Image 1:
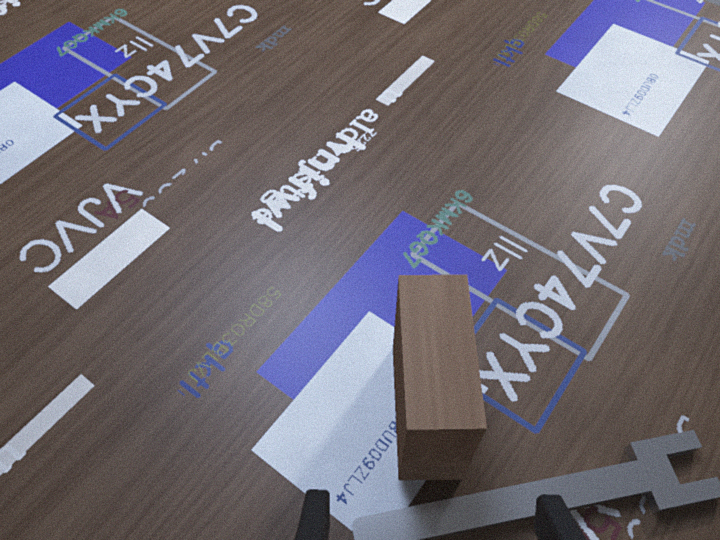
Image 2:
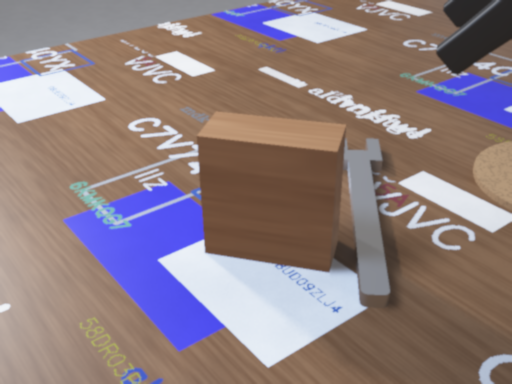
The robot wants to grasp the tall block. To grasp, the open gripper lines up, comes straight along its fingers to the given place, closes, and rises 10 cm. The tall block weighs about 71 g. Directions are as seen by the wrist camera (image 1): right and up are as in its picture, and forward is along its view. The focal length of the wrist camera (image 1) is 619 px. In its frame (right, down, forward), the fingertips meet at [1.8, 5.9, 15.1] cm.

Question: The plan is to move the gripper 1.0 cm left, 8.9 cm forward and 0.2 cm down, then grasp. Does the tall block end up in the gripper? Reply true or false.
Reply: false

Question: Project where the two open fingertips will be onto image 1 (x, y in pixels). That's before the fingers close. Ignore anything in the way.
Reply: [316, 425] and [444, 427]

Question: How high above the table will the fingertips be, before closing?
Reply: 4.3 cm

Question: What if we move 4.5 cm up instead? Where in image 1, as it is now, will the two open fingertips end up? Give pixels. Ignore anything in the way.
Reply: [330, 323] and [535, 327]

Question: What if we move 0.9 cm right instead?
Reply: [368, 508] and [574, 512]

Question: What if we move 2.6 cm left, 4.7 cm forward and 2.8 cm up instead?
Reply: [257, 364] and [413, 367]
